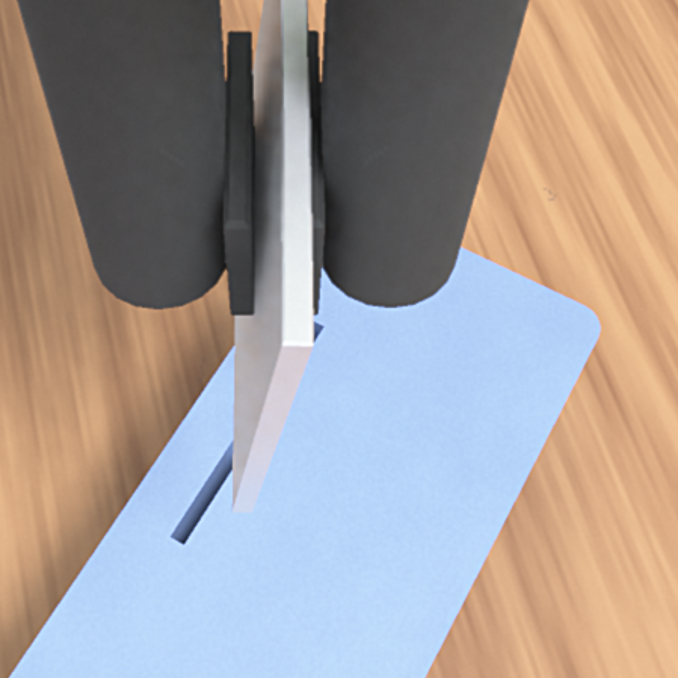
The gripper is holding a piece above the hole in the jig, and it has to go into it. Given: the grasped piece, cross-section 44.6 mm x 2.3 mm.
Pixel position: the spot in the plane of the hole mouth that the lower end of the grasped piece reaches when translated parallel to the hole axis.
(251, 468)

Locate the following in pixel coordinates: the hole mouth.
(250, 426)

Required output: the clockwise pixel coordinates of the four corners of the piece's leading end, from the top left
(236, 179), (254, 180), (251, 513), (231, 512)

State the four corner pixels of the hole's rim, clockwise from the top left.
(311, 319), (324, 326), (184, 545), (169, 536)

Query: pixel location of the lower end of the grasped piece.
(243, 335)

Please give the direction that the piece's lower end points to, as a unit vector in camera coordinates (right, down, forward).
[-0.09, 0.39, 0.92]

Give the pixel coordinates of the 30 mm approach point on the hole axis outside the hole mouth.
(246, 343)

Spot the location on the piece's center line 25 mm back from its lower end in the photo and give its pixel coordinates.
(264, 240)

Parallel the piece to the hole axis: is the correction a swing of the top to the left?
yes

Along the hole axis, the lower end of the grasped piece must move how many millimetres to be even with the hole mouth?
46.5 mm

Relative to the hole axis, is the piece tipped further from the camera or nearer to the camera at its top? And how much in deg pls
5 degrees nearer

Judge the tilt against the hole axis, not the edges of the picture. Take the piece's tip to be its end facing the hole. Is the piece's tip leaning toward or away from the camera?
It's leaning away from the camera.

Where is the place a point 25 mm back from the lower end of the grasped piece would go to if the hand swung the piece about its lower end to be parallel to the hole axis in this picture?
(237, 224)

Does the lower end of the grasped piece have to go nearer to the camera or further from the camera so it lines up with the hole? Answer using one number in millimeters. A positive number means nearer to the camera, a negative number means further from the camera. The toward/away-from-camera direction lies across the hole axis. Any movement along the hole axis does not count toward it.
-7.4

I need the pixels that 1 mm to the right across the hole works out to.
6.1

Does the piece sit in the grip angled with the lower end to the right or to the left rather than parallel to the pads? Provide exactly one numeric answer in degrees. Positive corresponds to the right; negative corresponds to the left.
-6

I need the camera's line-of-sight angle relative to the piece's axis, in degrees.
24

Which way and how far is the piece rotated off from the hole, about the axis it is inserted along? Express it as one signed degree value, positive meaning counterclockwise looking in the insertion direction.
+31°

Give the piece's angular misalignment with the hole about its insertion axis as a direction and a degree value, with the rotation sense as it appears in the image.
anticlockwise 31 deg

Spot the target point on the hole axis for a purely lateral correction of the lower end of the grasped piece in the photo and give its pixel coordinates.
(242, 284)

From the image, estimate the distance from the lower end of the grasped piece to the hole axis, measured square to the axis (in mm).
7.4
